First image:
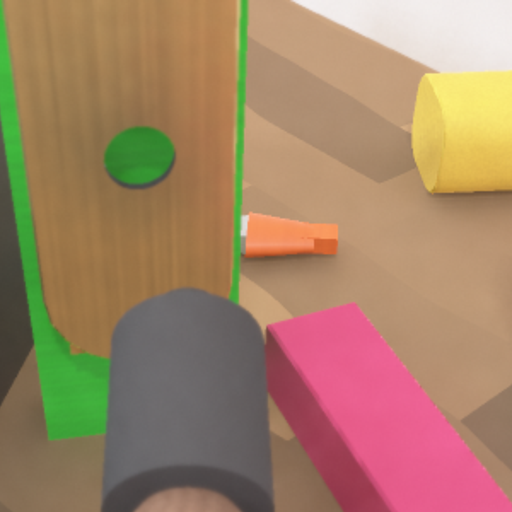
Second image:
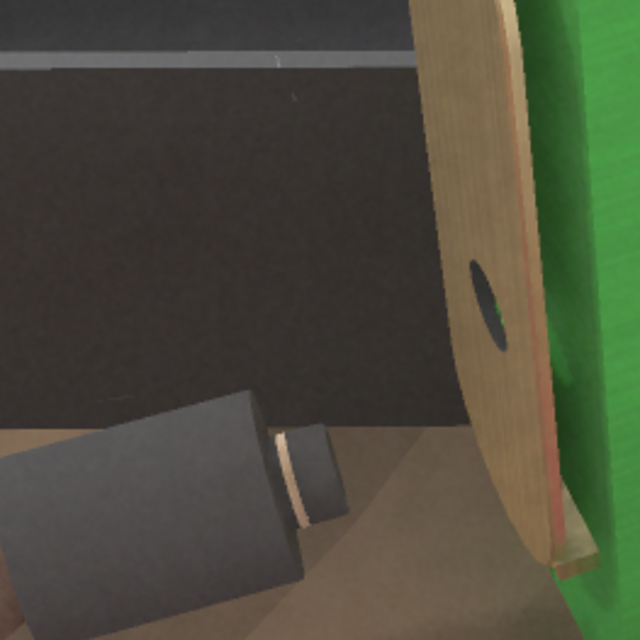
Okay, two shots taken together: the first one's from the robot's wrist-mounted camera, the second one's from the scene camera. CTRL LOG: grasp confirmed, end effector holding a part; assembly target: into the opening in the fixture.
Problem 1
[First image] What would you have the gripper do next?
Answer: Swing the part's rear end 10.2° to the right and 4.3° toward the viewer, pivoting on its tip. Move the part 1.3 mm to the left and 13.7 mm toward the viewer. Then slide it straight in.
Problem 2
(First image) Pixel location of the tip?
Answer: x=187, y=312
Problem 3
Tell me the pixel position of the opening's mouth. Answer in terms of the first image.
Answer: x=139, y=158
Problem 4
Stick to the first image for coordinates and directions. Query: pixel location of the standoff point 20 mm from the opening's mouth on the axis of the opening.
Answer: x=159, y=239
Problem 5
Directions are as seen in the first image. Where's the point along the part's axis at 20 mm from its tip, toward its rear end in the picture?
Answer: x=187, y=423
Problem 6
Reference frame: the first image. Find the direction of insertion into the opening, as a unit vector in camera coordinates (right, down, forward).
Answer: [-0.16, -0.70, 0.70]
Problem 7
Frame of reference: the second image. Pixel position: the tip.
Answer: x=336, y=468
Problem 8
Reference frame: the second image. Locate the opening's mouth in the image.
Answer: x=488, y=306
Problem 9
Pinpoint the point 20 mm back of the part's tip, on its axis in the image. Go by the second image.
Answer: x=152, y=519
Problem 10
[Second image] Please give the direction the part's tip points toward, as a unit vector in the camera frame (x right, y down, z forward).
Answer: [0.96, -0.27, 0.11]
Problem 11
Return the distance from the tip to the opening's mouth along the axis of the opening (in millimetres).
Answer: 19.7
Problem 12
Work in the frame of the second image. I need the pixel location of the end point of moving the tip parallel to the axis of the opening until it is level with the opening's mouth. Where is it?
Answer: x=509, y=408
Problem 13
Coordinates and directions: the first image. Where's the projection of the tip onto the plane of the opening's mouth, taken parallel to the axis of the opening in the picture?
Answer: x=167, y=231
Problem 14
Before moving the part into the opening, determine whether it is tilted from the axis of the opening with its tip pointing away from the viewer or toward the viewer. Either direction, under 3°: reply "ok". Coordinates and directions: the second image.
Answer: toward
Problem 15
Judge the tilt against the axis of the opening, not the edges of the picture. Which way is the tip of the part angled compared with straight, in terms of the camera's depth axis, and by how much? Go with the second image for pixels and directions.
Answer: Toward the camera, 10.4°
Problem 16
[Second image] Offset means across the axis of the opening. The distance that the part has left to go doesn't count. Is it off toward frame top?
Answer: No
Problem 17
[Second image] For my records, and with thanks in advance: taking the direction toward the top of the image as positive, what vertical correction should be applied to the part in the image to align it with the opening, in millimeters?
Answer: +11.1 mm
